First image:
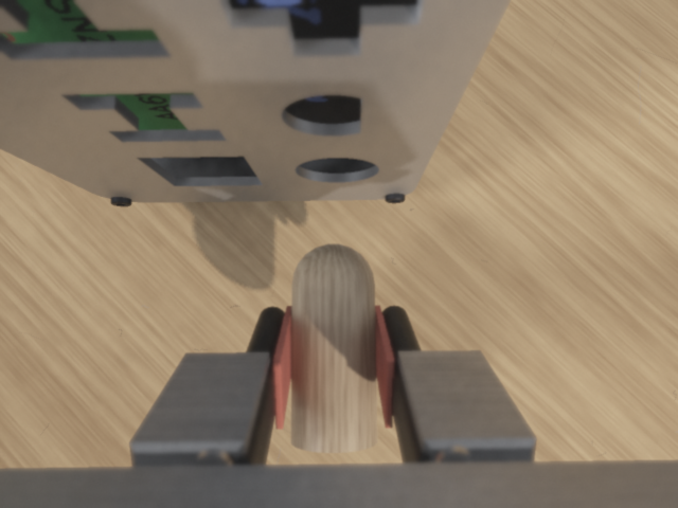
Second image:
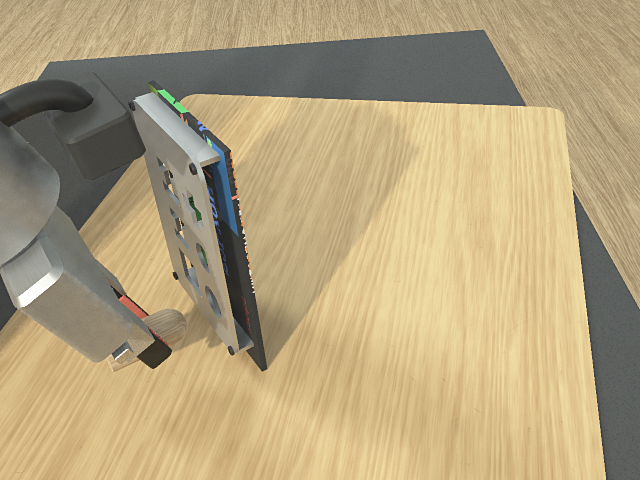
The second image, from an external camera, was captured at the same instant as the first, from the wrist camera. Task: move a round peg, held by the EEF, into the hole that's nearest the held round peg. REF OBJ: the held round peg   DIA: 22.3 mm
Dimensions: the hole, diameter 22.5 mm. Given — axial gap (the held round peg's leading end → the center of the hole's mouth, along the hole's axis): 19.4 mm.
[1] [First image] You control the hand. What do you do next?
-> Shift the round peg 1.2 mm right and 4.7 mm towards the camera. Then guide it straight in.
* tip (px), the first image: (333, 245)
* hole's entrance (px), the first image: (337, 171)
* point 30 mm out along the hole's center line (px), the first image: (338, 282)
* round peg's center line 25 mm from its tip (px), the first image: (333, 338)
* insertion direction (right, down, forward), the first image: [-0.01, -0.99, 0.14]
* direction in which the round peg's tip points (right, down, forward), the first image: [-0.01, -0.99, 0.14]
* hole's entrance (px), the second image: (213, 302)
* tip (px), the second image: (185, 319)
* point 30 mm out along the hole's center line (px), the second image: (168, 322)
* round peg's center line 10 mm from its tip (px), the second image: (170, 326)
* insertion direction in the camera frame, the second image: [0.84, -0.37, 0.39]
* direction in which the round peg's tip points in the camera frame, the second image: [0.84, -0.37, 0.39]
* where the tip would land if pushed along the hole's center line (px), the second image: (213, 306)
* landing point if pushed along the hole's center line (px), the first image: (332, 176)
